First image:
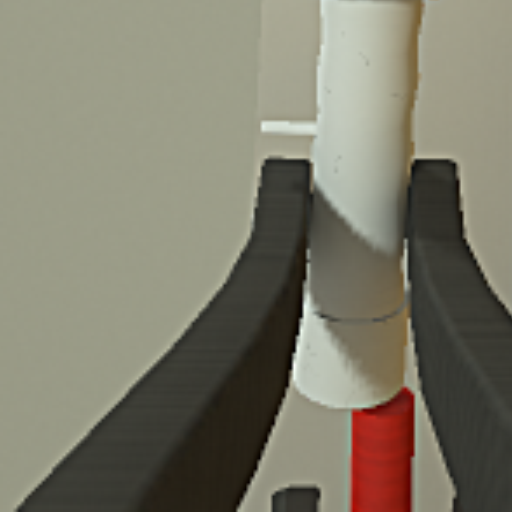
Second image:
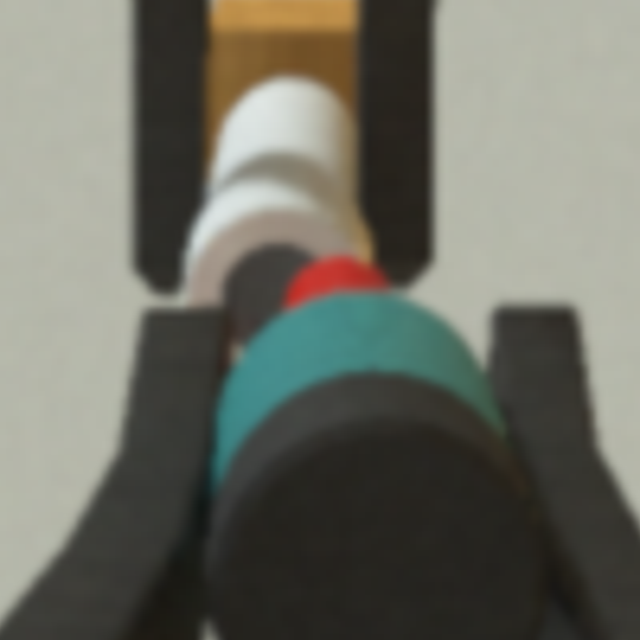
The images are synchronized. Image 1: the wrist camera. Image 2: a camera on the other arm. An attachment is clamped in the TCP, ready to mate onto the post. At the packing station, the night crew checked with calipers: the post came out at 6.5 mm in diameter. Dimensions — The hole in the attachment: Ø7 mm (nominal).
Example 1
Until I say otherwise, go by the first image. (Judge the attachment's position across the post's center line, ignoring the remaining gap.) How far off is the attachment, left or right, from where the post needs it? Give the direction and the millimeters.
3.7 mm left

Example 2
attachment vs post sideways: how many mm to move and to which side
3.7 mm, right

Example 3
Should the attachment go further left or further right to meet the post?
right

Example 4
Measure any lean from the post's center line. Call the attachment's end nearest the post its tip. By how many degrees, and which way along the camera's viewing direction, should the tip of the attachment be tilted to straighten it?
2° toward the camera

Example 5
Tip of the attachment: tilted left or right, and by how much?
Left by 2°
